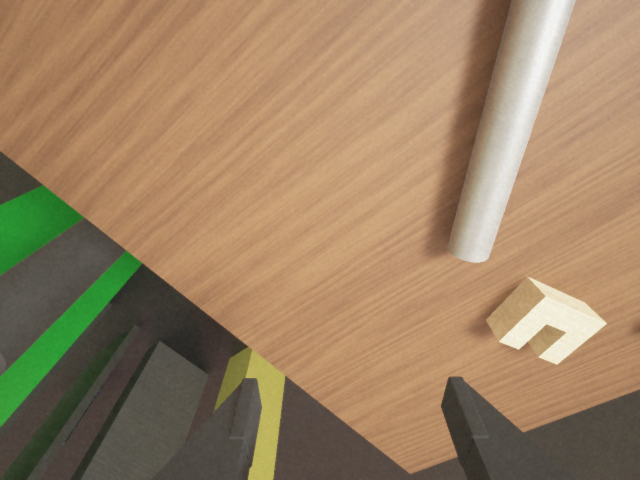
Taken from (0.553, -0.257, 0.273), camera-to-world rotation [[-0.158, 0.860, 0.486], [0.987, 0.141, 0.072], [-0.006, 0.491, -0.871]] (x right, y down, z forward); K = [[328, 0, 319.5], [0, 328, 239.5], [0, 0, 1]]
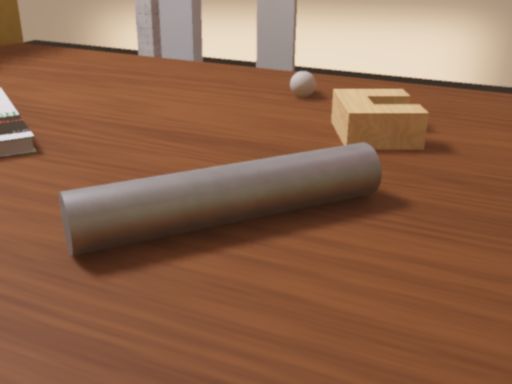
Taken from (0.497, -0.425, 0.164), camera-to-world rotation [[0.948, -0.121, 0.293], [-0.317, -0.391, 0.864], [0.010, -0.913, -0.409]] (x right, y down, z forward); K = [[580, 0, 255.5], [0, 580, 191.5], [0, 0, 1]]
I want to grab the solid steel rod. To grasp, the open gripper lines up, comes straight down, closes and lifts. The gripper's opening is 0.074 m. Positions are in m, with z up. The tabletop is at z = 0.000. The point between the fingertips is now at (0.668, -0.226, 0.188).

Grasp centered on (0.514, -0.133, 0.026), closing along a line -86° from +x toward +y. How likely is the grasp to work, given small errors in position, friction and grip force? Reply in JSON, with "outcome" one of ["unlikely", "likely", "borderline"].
{"outcome": "unlikely"}

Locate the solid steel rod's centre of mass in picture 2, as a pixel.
(232, 193)
